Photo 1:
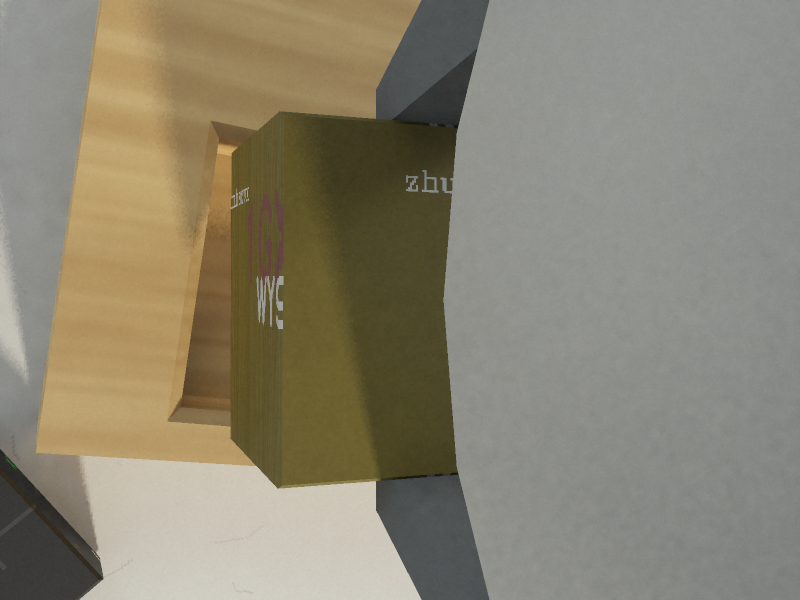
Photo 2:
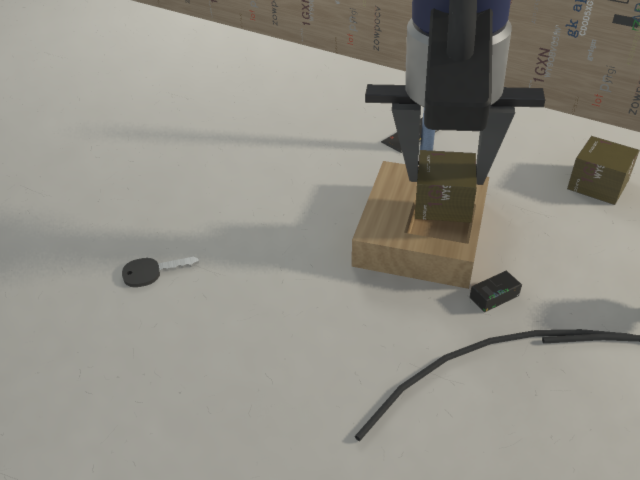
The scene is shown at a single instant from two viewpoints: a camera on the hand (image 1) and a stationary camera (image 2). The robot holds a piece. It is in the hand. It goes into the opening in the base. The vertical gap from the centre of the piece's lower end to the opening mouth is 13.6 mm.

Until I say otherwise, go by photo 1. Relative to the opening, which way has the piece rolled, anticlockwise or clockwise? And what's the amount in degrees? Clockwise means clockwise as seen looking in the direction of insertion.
7.7° anticlockwise
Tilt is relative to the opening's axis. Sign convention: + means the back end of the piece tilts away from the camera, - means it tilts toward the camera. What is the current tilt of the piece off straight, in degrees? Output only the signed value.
-2.2
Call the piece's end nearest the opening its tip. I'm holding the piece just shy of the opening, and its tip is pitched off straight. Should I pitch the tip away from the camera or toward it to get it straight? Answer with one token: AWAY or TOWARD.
TOWARD
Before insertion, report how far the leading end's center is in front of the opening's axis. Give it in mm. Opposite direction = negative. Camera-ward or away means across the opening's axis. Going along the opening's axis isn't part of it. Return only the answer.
-1
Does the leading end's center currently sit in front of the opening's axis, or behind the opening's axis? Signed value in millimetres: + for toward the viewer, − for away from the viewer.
-1
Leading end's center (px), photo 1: x=365, y=296
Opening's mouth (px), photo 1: x=332, y=291
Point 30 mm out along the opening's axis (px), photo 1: x=405, y=298
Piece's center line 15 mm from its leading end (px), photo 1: x=402, y=298
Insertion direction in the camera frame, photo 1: [-0.38, -0.04, 0.92]
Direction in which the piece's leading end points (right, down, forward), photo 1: [-0.35, -0.02, 0.94]
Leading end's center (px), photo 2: x=443, y=202
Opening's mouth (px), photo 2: x=440, y=218
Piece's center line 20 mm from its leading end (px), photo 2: x=445, y=180
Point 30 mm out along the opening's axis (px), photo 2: x=445, y=184
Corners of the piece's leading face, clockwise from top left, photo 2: x=417, y=184, x=471, y=187, x=471, y=223, x=414, y=219
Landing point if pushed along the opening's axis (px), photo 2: x=441, y=217
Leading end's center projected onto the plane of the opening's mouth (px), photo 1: x=336, y=293
